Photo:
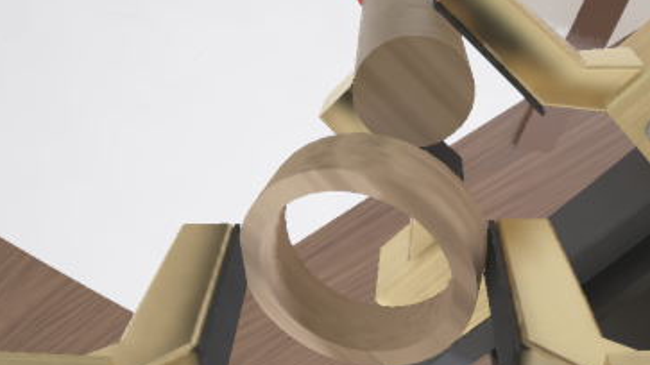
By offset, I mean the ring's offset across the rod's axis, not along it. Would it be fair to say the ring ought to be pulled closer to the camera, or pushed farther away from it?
pulled
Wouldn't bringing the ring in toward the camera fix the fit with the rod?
Yes
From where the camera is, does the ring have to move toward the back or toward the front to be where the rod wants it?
front
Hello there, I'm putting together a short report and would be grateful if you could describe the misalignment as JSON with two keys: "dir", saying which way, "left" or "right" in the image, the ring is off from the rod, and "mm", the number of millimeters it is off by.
{"dir": "left", "mm": 5.7}
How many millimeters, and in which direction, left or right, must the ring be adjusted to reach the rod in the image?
5.7 mm, right
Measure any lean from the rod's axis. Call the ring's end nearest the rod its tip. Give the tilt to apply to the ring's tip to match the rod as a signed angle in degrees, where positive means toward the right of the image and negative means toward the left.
-14°
